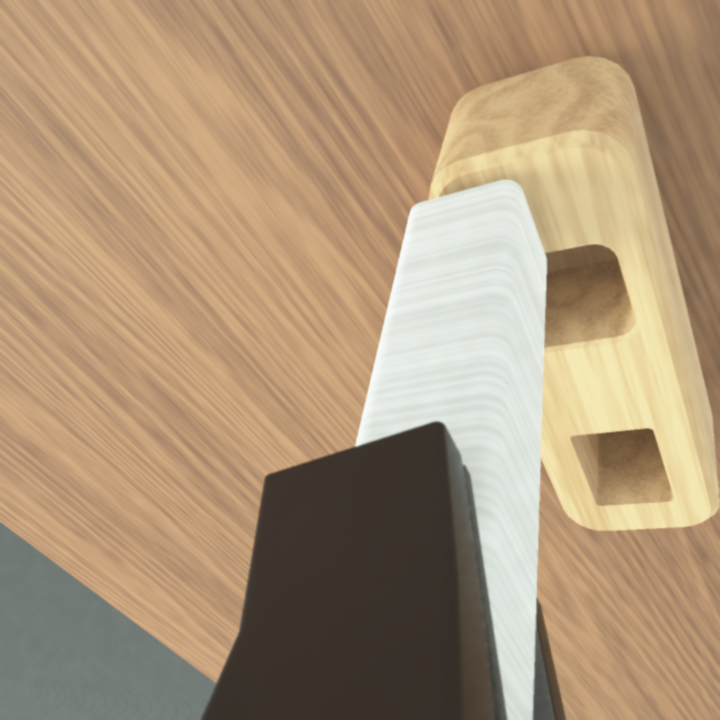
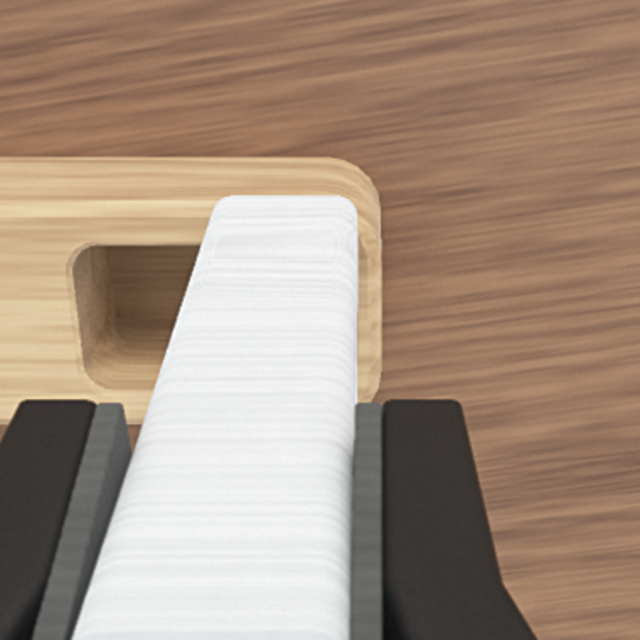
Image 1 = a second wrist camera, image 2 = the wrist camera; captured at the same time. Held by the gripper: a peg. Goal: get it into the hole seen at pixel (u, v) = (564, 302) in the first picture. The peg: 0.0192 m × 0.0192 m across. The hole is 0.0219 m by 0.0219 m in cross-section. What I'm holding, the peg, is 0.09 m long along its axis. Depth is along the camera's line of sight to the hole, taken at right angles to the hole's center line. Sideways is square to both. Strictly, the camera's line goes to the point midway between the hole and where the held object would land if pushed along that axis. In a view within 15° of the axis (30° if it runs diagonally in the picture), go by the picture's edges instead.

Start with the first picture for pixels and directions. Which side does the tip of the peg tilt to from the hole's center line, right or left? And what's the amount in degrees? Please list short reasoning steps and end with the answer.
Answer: Tip at (478, 238)
30 mm back along its center line: (462, 361)
If it were straight, that would be at (452, 364)
The difference has a component of 9.9 px right
At about 6.97 px/mm, that's 9.9 / 6.97 = 1.4 mm
Its back end leans asin(1.4 / 30) = 3° that way, so its tip points left
Answer: left, 3°
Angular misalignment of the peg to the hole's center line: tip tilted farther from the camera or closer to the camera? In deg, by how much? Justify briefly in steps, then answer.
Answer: If it were straight, the peg would be seen about 38° from end-on
It's seen about 36° from end-on
Its back end leans 38 - 36 = 2° closer to the camera, so its tip points farther from the camera
Answer: farther, 2°
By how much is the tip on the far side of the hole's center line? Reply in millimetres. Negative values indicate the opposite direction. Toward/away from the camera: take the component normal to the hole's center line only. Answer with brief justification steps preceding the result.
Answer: The first picture: tip at (478, 238), hole at (564, 302)
The second picture: tip at (286, 264), hole at (154, 321)
Let g be the gap along the axis, d the offset away from the first picture's camera, and s the offset to the right in the first picture
s ≈ -16.0 mm
In the first picture it looks -9.8 mm out along the axis: 0.66 g + 0.75 d + 0.06 s = -9.8
In the second picture it looks 12.8 mm across the axis (right is positive): -1.0 d + 0.08 s = 12.8
Solving: g = 2.6 mm, d = -14.1 mm
Answer: -14.1
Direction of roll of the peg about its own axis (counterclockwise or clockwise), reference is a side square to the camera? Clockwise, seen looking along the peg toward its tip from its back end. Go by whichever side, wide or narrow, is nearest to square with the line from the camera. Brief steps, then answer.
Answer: Across its tip, its midline runs from (425, 251) to (534, 224)
Square to the camera, that would run from (422, 232) to (536, 244)
So it's rolled about 24° counterclockwise
Answer: counterclockwise
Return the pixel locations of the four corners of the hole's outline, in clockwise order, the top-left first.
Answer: (486, 267), (612, 242), (639, 336), (522, 353)
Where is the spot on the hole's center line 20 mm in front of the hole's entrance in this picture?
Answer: (557, 382)
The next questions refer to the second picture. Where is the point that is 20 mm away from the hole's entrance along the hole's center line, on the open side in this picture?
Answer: (127, 379)
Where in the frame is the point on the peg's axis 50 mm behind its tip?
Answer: (258, 452)
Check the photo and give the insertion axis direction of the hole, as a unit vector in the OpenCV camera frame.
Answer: [0.00, -0.44, 0.90]
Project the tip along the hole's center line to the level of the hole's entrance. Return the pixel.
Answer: (288, 258)
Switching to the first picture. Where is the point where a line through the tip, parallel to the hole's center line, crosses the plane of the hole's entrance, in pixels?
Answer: (480, 229)
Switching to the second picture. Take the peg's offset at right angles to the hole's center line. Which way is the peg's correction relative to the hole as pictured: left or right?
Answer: Left
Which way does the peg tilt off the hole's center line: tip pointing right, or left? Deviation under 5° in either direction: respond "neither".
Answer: neither
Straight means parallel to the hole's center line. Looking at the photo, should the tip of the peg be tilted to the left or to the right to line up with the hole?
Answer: To the right.
